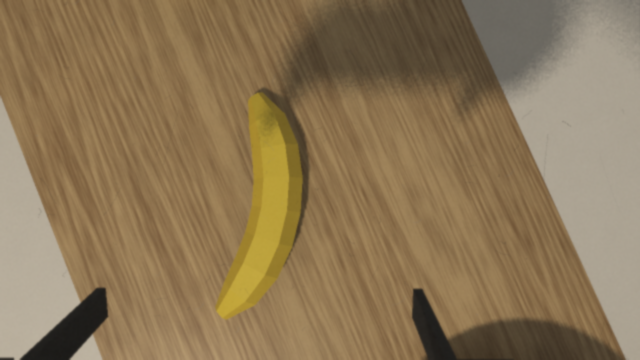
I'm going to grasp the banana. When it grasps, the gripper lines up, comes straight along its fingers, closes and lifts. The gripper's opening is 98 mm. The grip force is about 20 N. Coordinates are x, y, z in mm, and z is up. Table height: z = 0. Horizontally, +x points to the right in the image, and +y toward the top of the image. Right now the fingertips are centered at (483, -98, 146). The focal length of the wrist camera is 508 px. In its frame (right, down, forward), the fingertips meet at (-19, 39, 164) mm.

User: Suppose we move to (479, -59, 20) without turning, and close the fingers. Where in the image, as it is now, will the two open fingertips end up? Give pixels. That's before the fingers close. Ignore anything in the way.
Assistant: (195, 196) and (365, 196)

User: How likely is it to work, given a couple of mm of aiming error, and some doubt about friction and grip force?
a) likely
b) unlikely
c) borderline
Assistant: c

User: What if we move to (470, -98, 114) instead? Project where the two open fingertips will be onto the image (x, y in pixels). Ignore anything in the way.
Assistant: (110, 287) and (364, 288)

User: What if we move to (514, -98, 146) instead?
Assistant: (205, 301) and (508, 302)
